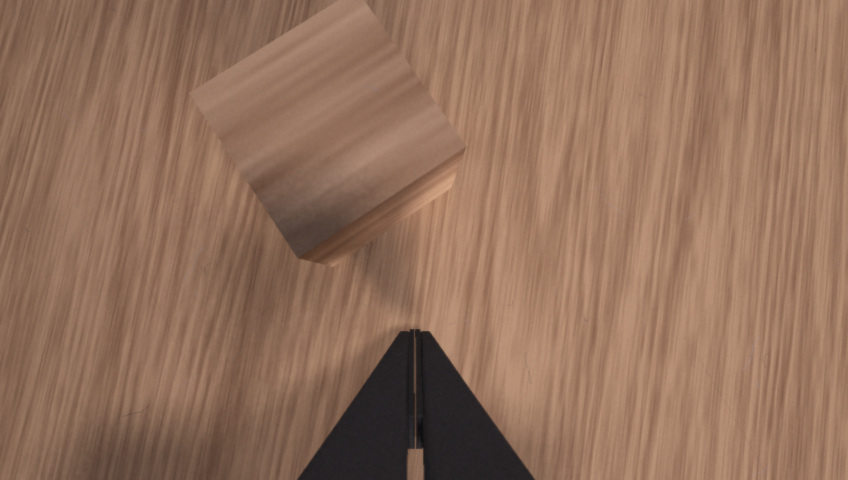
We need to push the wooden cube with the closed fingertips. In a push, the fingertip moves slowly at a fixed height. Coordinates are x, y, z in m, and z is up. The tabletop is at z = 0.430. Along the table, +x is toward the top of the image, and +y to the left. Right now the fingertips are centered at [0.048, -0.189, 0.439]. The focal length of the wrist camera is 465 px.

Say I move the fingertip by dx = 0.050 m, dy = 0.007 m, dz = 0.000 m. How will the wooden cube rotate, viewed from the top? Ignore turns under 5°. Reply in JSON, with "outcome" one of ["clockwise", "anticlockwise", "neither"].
{"outcome": "anticlockwise"}

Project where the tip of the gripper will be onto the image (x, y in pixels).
[393, 177]

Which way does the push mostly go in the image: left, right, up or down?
up

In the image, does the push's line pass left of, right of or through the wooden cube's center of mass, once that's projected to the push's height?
Right of it
